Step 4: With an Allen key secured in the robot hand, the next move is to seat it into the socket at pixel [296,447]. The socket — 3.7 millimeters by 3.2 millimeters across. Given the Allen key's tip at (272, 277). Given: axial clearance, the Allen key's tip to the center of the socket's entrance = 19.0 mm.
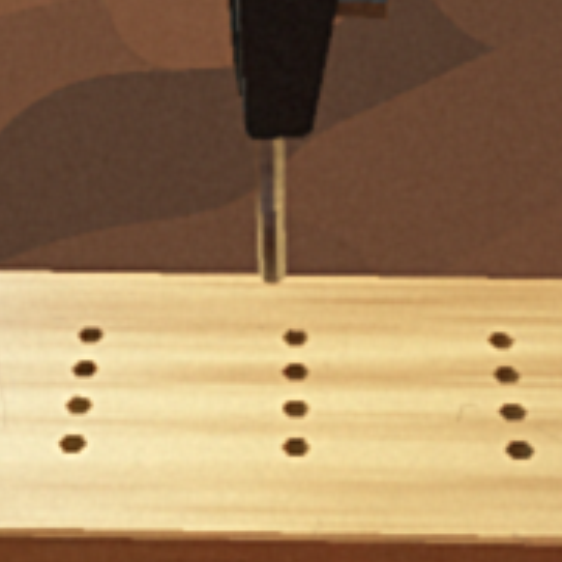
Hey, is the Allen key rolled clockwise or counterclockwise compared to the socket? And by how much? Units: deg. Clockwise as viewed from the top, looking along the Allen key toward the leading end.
Hard to tell from this view: somewhere between 34 deg clockwise and 7 deg counterclockwise. A closer look or another angle would help.

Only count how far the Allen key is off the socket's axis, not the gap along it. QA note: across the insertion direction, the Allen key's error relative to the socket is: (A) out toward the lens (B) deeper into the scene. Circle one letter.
B

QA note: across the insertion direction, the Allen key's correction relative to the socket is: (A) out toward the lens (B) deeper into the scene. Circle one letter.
A
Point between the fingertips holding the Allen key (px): (272, 108)
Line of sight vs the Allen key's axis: 51 deg
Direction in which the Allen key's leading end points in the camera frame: [0.03, 0.66, 0.75]
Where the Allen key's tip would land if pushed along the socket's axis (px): (270, 398)
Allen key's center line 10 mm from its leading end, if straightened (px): (273, 203)
